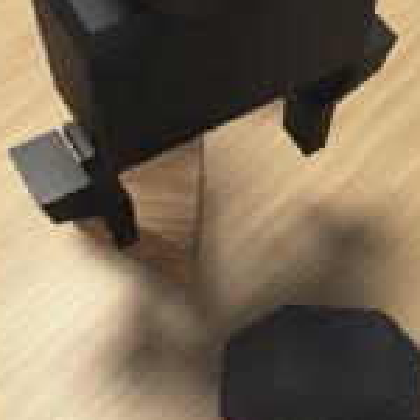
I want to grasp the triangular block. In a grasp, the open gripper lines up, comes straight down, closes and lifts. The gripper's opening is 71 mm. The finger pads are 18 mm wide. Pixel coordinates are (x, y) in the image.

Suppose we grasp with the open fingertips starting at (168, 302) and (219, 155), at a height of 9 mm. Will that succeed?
Yes
